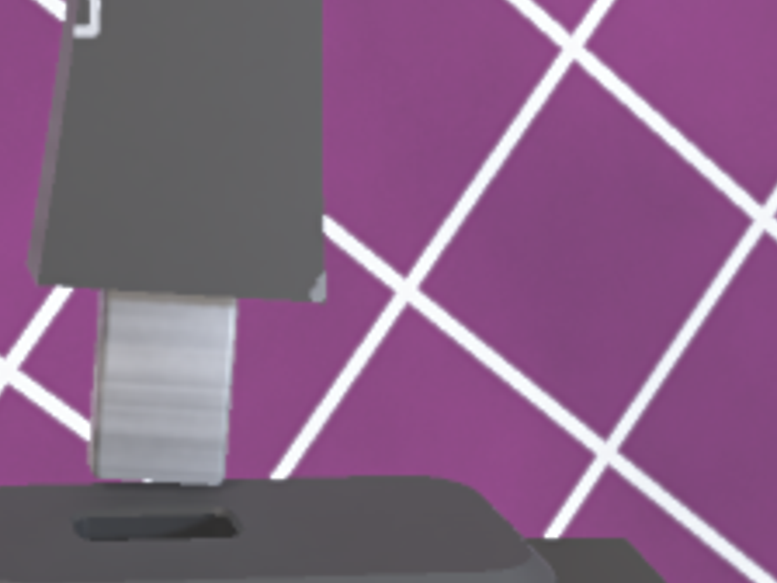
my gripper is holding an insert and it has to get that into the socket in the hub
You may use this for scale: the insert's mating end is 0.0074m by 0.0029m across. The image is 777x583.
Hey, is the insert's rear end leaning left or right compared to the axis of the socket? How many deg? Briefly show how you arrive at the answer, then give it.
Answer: Tip at x=155, y=476
20 mm back along its center line: x=181, y=120
If it were straight, that would be at x=159, y=124
The difference has a component of 21.6 px right
At about 18.5 px/mm, that's 21.6 / 18.5 = 1.2 mm
Its rear end leans asin(1.2 / 20) = 3° that way, so its tip points left
Answer: right, 3°

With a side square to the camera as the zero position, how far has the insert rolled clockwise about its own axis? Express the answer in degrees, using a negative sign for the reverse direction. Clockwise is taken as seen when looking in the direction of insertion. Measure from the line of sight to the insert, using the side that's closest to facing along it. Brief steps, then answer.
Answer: Across its tip, its midline runs from x=88, y=472 to x=221, y=480
Square to the camera, that would run from x=88, y=470 to x=221, y=482
So it's rolled about 8° counterclockwise
Answer: -8

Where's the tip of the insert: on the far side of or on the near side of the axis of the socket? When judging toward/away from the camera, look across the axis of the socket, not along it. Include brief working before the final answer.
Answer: Tip at x=155, y=476, socket at x=156, y=523
Gap along the axis ≈ 0.5 mm
Pushed straight in, it lands at x=154, y=484
Its miss has a component of 38.8 px to the far side
Scale that way ≈ 6.6 px/mm
Offset = 38.8 / 6.6 = 5.9 mm
Answer: far side

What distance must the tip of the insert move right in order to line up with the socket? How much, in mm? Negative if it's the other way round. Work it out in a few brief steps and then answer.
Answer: Tip at x=155, y=476, socket at x=156, y=523
Gap along the axis ≈ 0.5 mm
Pushed straight in, it lands at x=154, y=484
Its miss has a component of 2.1 px left
Scale that way ≈ 18.44 px/mm
Offset = 2.1 / 18.44 = 0.1 mm
Answer: 0.1

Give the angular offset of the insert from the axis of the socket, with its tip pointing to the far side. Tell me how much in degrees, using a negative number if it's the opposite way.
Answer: -7
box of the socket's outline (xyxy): [73, 508, 242, 539]
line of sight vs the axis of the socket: 68°
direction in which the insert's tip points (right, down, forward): [-0.06, 0.99, 0.09]
